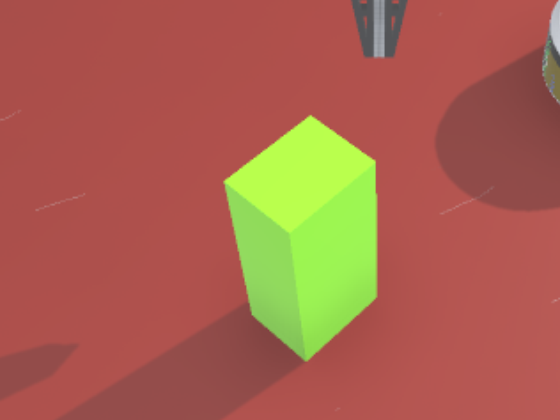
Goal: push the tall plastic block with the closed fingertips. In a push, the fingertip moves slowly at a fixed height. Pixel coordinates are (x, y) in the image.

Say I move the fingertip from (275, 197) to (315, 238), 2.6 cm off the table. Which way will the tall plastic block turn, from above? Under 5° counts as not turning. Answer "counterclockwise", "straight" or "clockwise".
clockwise
